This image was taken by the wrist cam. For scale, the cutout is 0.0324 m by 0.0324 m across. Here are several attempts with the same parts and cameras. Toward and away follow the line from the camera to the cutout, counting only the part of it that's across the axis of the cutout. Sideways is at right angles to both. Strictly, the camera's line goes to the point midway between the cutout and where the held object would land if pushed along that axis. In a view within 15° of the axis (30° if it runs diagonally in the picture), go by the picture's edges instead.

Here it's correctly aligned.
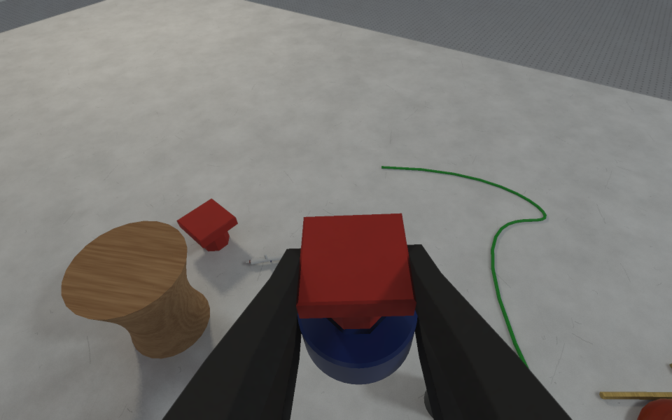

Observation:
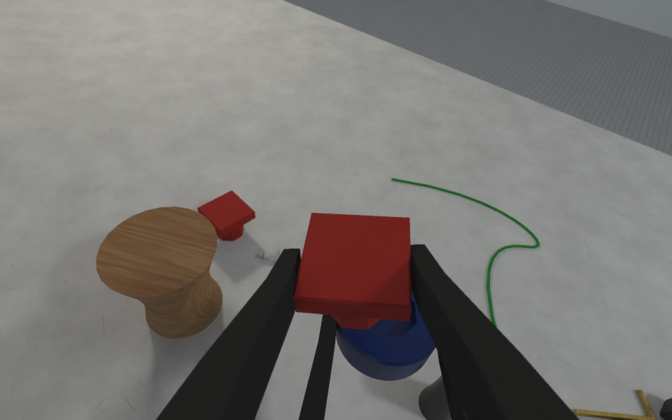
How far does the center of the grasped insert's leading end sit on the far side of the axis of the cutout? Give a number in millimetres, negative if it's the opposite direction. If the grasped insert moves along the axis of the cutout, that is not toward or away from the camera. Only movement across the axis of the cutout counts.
-16.5
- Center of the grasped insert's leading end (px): [357, 300]
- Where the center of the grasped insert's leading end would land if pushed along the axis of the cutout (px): [352, 324]

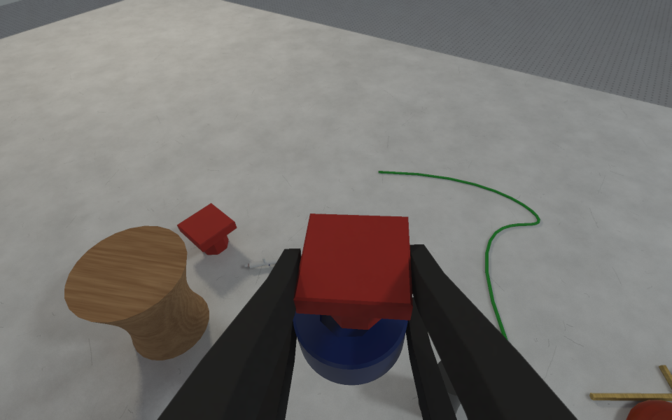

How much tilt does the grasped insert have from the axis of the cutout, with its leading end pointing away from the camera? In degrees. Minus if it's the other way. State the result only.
0

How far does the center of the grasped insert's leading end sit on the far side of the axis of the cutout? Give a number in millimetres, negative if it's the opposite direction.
-2.6
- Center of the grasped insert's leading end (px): [356, 300]
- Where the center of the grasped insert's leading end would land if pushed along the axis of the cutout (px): [357, 312]

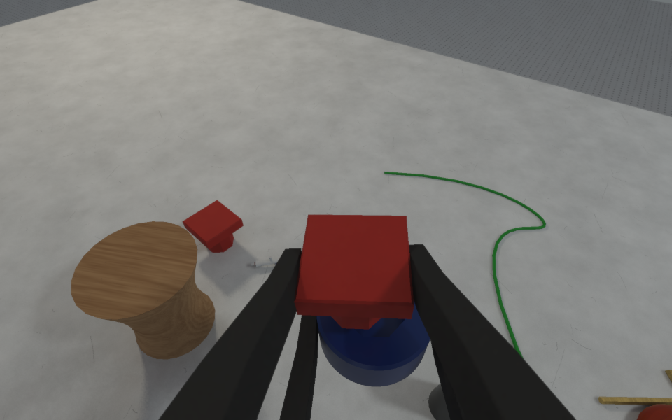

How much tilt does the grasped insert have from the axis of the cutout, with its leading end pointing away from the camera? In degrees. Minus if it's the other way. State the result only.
1

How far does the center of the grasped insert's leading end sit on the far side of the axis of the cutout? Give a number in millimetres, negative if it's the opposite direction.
-1.8
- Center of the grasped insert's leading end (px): [356, 300]
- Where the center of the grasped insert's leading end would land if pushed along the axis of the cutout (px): [356, 310]

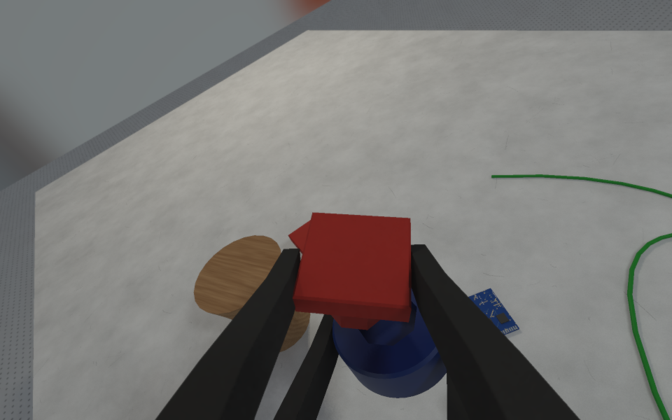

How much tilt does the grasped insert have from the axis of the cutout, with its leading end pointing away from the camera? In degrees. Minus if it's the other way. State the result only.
12

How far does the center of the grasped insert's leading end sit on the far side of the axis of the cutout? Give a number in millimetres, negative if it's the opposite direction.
6.4
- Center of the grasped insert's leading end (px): [357, 300]
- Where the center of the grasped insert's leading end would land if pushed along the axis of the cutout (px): [366, 316]

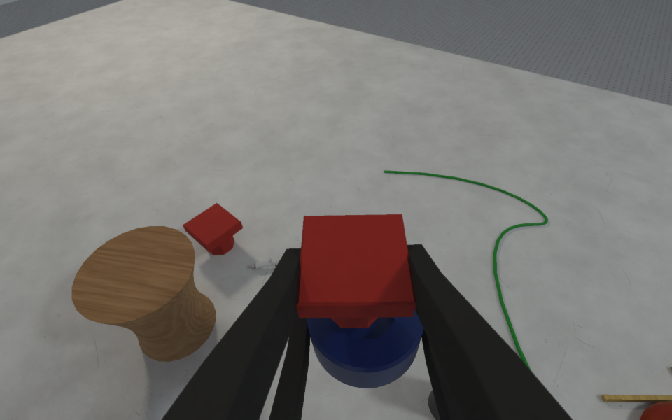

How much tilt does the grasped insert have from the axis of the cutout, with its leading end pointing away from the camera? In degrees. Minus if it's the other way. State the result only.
1

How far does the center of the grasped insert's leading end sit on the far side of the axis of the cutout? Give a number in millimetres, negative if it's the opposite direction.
0.4
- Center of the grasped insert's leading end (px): [353, 299]
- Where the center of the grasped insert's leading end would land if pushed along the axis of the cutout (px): [354, 310]

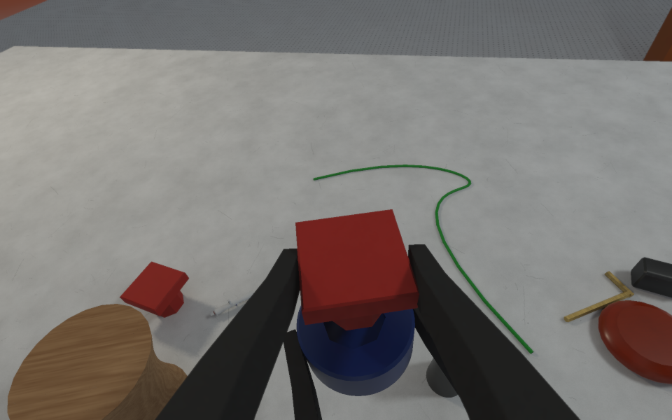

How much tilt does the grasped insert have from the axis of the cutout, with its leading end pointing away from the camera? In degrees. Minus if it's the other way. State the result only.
1

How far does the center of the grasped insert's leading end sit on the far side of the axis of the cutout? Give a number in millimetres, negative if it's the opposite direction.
3.9
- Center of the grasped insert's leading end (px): [354, 300]
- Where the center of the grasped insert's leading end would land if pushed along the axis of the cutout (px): [355, 310]
